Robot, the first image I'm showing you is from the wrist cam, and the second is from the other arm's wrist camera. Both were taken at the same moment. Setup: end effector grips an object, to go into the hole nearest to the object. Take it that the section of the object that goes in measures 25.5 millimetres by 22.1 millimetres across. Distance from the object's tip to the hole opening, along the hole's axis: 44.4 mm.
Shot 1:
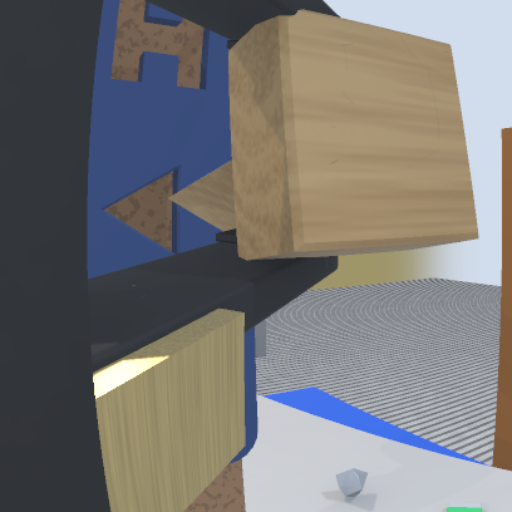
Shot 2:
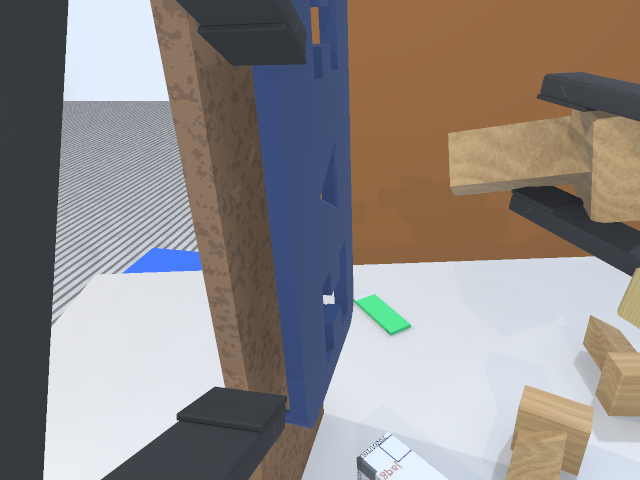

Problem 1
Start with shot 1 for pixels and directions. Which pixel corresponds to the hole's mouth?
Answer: (153,211)

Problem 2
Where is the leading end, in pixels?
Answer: (226,199)

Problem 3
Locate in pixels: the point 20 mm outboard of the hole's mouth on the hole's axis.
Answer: (171,212)

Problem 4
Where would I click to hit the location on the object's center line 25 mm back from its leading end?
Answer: (272,178)

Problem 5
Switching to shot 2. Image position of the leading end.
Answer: (450,172)

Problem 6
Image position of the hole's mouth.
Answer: (331,182)

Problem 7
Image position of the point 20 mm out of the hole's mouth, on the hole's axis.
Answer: (382,184)

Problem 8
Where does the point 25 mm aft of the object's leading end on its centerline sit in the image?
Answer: (523,163)

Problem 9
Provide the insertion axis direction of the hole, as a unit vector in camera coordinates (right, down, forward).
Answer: [-0.96, -0.08, 0.26]

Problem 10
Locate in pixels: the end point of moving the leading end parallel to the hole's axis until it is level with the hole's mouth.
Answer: (335,167)

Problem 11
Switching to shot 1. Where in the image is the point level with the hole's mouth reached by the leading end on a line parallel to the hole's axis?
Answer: (173,198)

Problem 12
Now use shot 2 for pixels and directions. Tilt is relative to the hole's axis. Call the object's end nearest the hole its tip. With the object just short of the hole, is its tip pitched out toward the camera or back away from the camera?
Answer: Back away from the camera

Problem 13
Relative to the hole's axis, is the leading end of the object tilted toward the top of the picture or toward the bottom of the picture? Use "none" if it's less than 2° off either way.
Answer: down

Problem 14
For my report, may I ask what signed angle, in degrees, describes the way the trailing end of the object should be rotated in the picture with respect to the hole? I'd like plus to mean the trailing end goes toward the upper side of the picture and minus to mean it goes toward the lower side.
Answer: -9°

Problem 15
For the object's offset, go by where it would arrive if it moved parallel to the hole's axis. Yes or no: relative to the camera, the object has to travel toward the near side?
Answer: Yes

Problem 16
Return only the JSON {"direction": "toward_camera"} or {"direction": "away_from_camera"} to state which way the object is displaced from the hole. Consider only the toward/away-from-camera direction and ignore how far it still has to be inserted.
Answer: {"direction": "away_from_camera"}
